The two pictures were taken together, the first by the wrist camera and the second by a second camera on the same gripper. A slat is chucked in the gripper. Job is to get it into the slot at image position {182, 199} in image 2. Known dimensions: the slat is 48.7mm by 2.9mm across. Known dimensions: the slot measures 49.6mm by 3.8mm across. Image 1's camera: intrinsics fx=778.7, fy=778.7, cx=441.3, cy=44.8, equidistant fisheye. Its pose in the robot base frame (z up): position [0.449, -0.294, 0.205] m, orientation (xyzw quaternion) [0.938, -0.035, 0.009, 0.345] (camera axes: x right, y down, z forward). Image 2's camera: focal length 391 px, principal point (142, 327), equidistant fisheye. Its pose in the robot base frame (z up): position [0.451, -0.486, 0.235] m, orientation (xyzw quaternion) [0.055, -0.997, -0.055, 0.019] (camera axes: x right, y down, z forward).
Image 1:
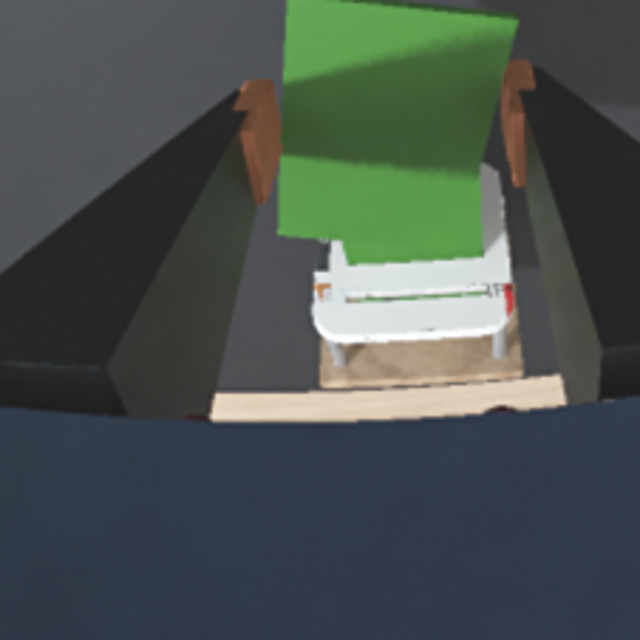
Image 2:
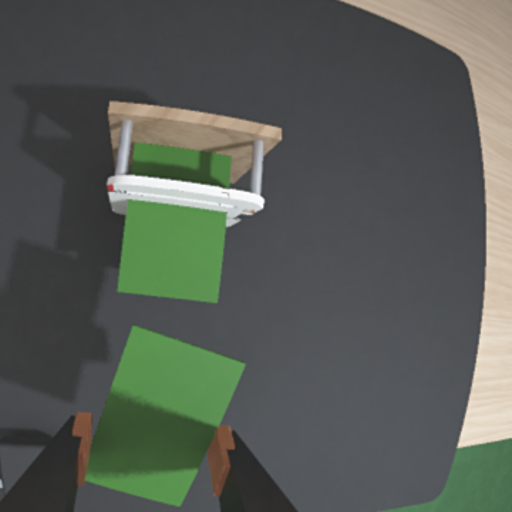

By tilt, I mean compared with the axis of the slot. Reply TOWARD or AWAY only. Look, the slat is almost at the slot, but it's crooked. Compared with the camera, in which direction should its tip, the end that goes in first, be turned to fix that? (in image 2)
AWAY

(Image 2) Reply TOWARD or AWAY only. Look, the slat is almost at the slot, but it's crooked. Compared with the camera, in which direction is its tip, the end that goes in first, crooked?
TOWARD

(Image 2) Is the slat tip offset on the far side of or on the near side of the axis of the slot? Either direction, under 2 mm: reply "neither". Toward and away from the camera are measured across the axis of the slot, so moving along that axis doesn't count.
near side

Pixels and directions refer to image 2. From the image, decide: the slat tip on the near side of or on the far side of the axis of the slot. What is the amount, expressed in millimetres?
near side, 17.9 mm

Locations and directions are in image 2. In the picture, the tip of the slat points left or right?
right

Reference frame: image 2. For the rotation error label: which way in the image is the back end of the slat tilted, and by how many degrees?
Left, 13°
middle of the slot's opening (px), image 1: (415, 294)
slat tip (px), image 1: (368, 239)
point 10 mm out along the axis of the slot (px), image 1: (413, 279)
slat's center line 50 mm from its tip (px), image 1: (390, 96)
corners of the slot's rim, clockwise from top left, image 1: (345, 293), (487, 285), (488, 294), (344, 302)
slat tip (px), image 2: (190, 344)
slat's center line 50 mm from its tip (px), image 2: (148, 449)
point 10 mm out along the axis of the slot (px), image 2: (179, 220)
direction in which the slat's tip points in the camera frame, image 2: [0.33, -0.93, -0.19]
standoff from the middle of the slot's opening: 61.6 mm
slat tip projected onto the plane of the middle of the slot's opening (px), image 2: (207, 191)
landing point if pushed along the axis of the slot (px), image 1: (393, 344)

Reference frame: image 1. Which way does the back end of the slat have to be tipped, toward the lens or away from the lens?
Toward the lens

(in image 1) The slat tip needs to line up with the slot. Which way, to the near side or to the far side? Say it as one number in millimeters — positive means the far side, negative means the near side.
17.7

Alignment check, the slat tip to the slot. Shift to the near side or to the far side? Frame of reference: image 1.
far side
